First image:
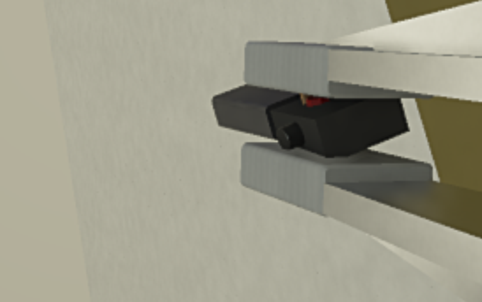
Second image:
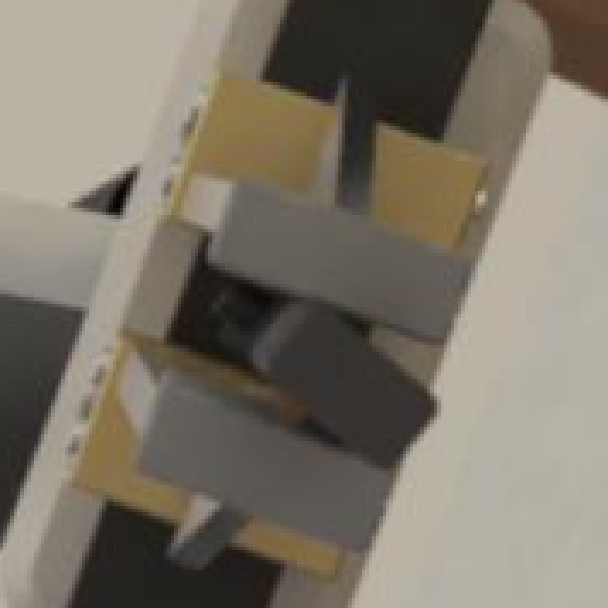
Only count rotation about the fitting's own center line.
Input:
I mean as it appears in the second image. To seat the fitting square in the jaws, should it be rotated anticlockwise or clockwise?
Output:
anticlockwise

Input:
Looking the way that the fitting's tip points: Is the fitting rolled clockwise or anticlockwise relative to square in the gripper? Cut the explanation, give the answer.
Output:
anticlockwise
